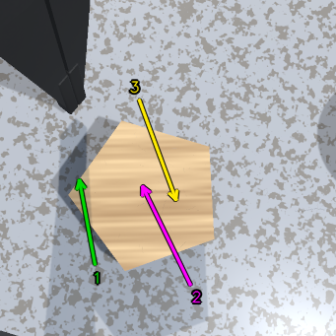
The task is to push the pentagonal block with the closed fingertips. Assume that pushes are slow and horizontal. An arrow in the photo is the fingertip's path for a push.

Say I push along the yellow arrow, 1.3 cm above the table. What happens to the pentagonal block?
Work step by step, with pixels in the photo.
The push goes from (139, 100) to (175, 199).
In the photo, it goes mostly down.
The center of mass is at (145, 195).
The push's line passes right of the center of mass.
Pushing down, right of the center of mass, turns it clockwise.
Answer: It slides, and turns clockwise by about 25° (seen from above).
